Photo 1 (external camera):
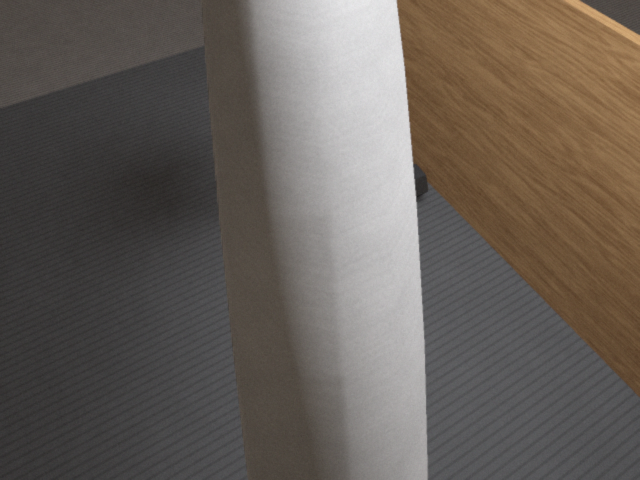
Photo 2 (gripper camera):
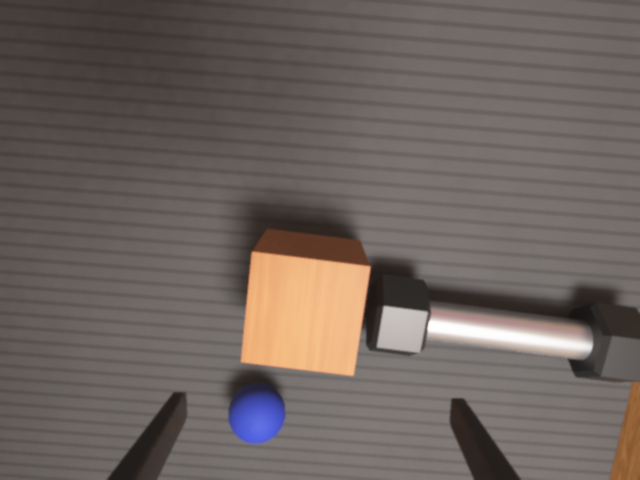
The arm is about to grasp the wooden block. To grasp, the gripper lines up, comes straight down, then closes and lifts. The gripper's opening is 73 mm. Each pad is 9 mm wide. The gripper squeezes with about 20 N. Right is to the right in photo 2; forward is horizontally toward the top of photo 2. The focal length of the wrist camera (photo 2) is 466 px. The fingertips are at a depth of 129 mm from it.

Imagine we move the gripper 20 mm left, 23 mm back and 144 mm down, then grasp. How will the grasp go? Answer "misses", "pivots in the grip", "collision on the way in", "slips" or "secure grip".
collision on the way in

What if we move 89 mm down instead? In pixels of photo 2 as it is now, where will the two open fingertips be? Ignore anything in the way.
(242, 298) and (399, 302)

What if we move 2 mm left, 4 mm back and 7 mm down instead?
(186, 404) and (434, 409)

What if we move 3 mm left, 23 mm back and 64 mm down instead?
(226, 369) and (399, 372)

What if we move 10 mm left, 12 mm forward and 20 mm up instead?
(117, 403) and (434, 410)

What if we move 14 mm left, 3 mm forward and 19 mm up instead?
(102, 437) and (411, 444)

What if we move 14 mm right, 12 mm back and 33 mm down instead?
(254, 384) and (462, 388)

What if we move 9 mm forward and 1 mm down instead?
(186, 371) and (451, 377)

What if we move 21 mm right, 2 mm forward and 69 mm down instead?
(282, 309) and (456, 313)
